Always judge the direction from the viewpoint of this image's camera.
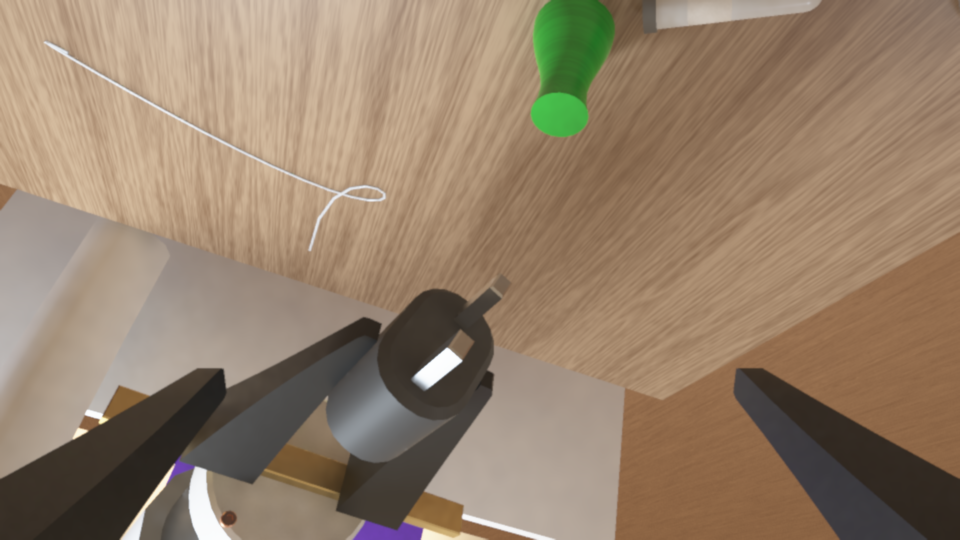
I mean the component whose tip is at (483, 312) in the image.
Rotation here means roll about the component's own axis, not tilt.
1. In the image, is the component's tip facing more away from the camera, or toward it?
toward
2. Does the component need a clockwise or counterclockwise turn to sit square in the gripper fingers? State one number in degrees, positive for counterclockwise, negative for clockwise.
21
